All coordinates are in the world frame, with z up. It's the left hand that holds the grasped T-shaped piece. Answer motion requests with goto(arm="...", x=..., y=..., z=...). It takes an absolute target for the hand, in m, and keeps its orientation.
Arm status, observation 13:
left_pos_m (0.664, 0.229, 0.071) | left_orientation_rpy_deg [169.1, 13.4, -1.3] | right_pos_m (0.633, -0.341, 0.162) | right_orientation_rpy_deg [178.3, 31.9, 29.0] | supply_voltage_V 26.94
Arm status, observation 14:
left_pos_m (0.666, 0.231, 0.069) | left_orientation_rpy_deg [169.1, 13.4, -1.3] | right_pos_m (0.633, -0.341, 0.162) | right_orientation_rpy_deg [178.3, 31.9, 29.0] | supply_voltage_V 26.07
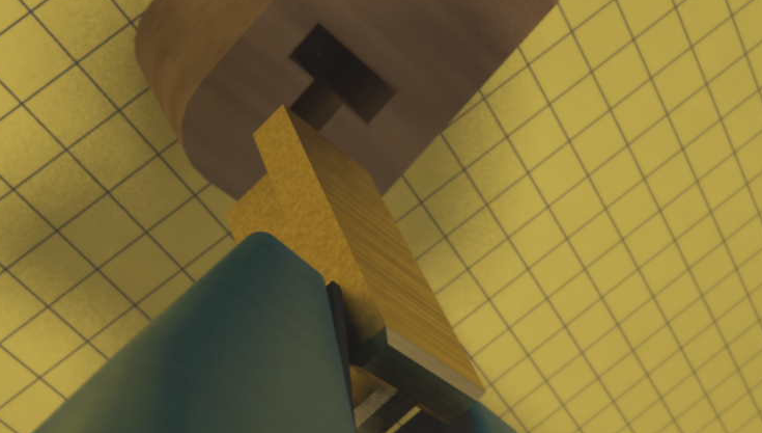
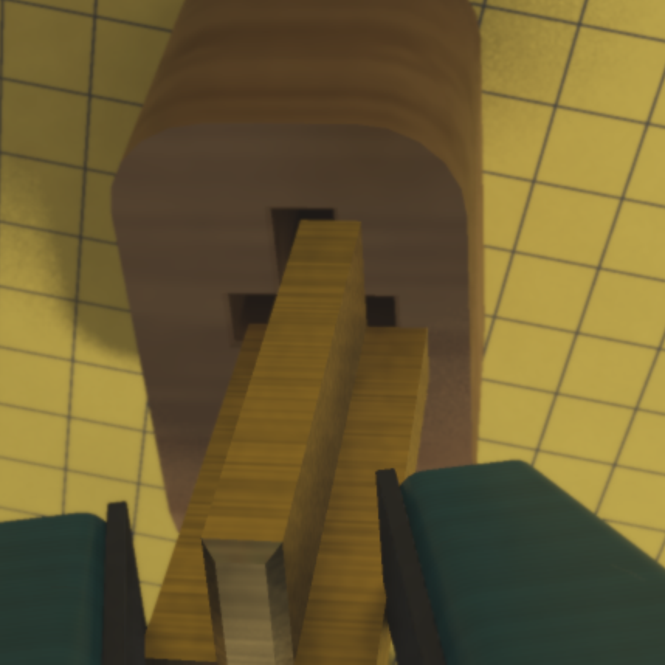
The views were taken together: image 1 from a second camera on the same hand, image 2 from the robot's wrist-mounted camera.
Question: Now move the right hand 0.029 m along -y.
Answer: goto(arm="right", x=0.633, y=-0.370, z=0.162)
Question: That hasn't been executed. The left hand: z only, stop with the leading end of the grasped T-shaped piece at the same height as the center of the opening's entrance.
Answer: goto(arm="left", x=0.666, y=0.231, z=0.058)
